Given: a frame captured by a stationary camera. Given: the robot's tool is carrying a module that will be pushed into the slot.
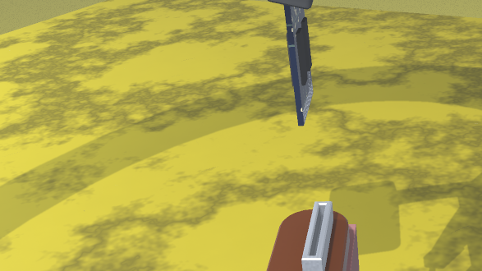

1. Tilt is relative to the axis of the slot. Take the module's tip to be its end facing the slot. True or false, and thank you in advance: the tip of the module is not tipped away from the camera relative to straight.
True
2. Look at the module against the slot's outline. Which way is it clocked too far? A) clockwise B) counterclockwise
B
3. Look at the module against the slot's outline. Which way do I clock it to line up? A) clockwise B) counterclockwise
A
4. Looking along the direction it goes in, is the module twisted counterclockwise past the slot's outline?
Yes.
